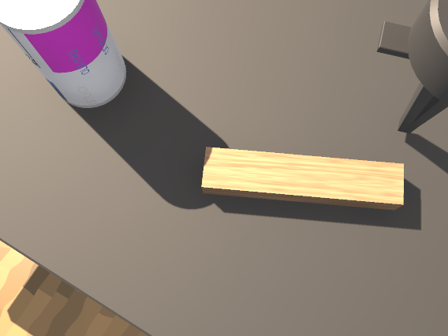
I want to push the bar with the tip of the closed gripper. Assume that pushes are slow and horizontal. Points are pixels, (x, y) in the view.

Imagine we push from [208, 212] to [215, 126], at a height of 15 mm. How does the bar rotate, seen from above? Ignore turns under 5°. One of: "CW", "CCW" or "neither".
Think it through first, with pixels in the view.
In the view, it goes mostly up.
The center of mass is at [301, 178].
The push's line passes left of the center of mass.
Pushing up, left of the center of mass, turns it clockwise.
Answer: CW
